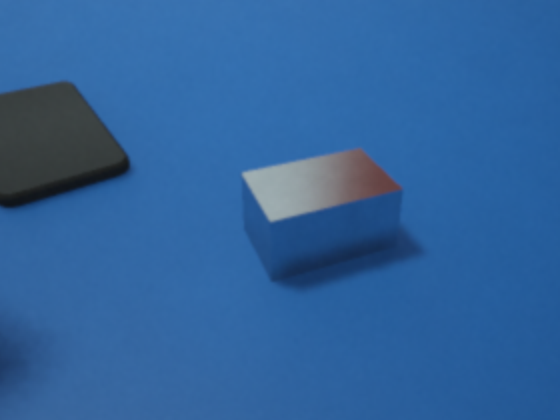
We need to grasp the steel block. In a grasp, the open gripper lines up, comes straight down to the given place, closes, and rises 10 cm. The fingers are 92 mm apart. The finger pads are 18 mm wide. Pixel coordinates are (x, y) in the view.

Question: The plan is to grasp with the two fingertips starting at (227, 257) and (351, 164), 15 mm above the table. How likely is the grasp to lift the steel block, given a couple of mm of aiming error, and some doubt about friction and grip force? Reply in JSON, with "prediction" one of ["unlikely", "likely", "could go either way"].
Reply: {"prediction": "could go either way"}
